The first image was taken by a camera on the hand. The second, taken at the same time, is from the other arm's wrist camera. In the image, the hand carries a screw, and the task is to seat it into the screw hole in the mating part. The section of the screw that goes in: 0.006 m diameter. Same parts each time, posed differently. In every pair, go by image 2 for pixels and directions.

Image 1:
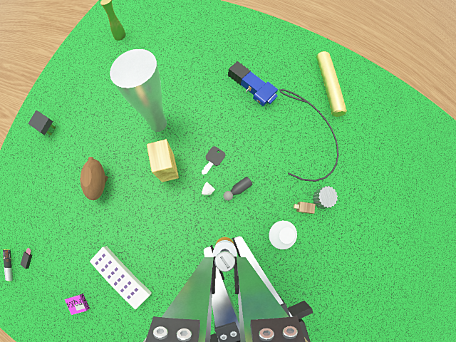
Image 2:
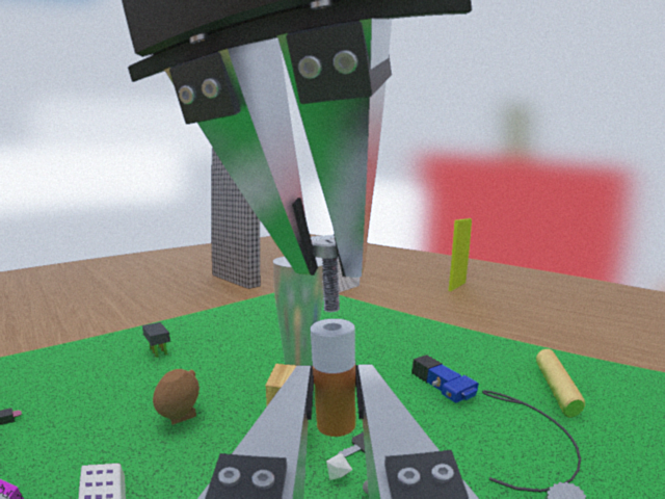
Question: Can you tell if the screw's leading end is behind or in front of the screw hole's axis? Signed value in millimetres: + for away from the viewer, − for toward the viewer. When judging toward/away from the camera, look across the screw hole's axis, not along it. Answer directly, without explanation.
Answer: 0.0
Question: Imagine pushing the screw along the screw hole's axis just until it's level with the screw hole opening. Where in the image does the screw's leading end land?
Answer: (332, 326)

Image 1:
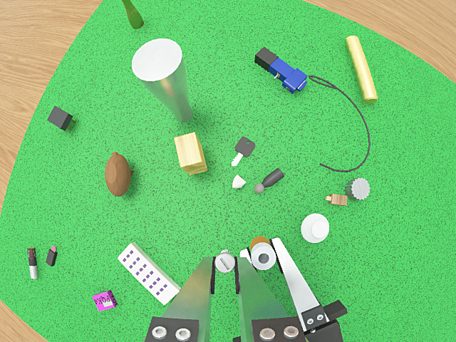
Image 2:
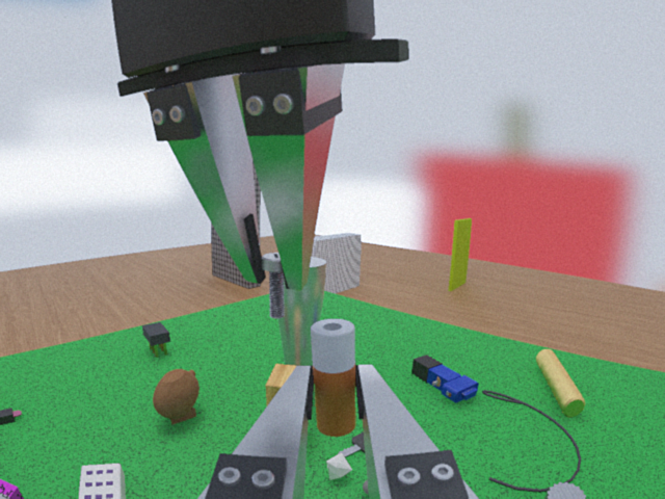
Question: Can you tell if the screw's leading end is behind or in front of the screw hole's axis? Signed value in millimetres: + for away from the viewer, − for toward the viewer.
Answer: 13.7
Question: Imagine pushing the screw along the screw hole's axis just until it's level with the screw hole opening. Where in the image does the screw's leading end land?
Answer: (277, 316)

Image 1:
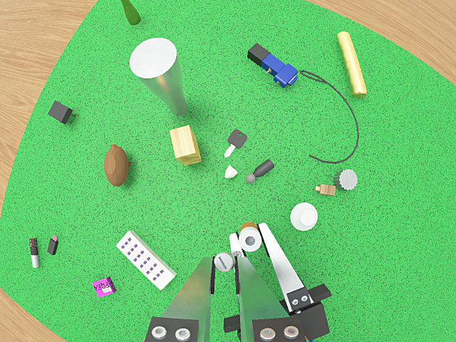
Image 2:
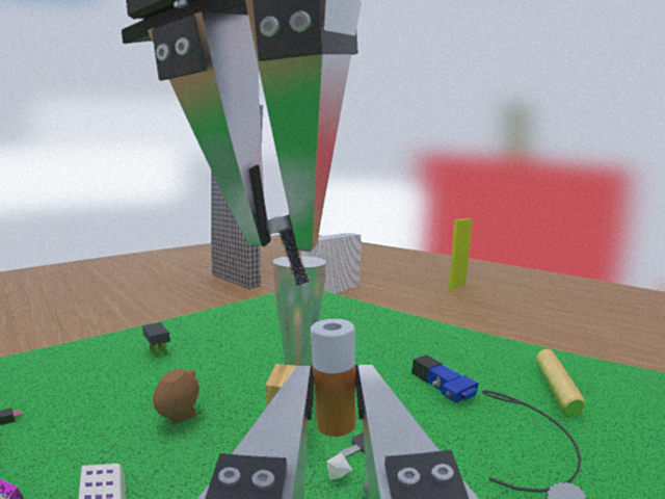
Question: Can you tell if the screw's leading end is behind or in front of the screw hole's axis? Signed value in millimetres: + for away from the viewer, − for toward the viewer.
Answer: -2.1
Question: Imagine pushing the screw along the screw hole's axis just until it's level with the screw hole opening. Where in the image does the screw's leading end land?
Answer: (306, 330)

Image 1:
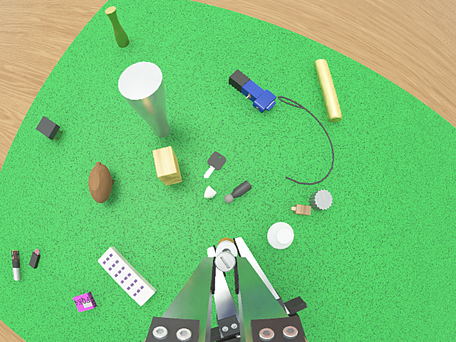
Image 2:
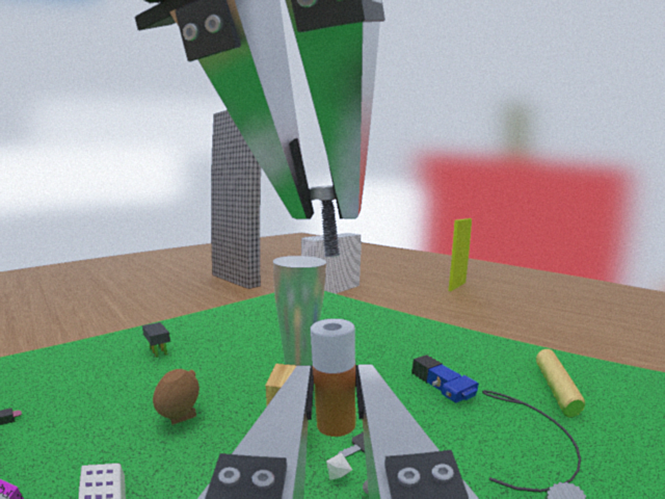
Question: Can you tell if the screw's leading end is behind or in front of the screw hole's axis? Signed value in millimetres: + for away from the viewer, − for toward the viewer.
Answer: 2.1
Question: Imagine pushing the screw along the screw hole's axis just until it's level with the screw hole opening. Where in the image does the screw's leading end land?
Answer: (334, 324)

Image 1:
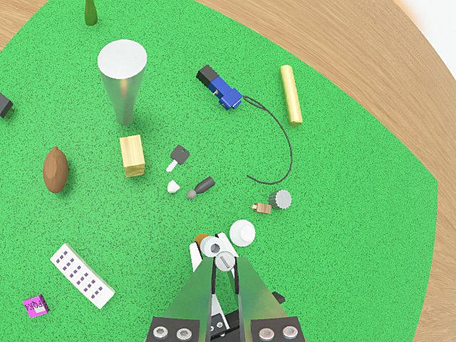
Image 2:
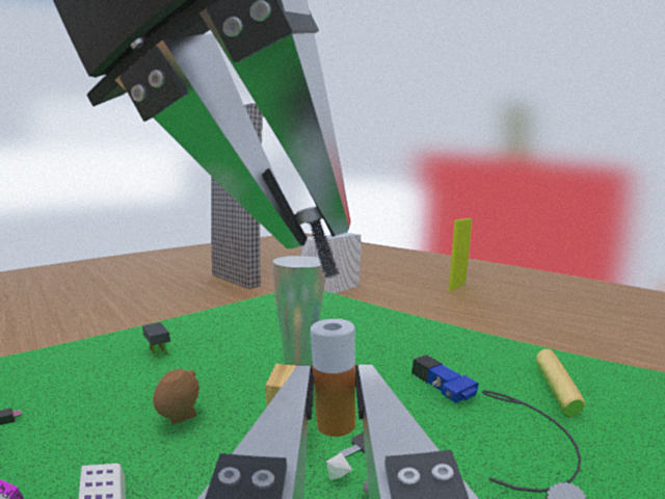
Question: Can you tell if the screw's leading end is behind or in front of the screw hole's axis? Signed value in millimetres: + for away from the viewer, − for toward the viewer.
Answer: -2.5
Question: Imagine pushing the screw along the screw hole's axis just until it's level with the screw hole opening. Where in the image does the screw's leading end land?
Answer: (334, 329)
